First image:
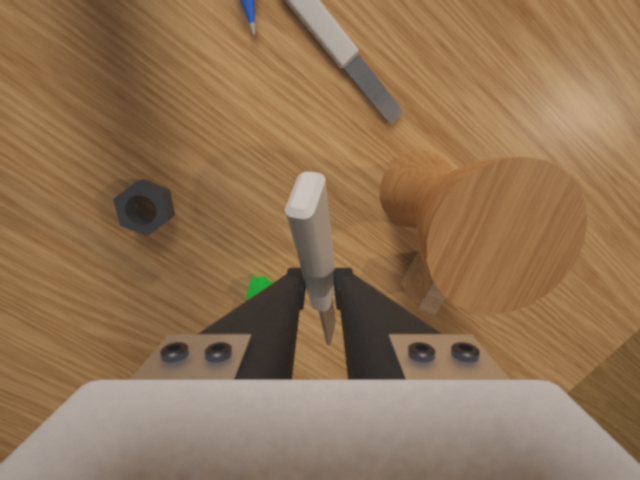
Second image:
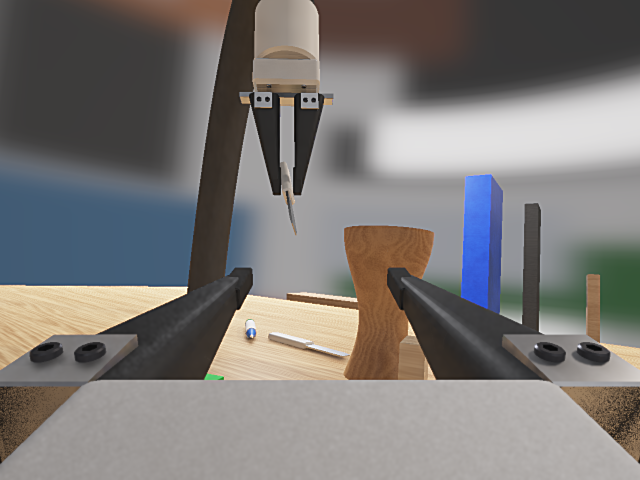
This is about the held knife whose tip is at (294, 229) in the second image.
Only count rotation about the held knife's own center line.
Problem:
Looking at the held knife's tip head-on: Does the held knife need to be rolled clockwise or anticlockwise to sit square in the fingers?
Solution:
Clockwise
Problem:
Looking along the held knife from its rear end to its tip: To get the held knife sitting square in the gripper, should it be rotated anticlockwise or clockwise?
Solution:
Anticlockwise
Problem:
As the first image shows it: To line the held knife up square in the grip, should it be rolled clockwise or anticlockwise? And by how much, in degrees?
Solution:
15.1° anticlockwise
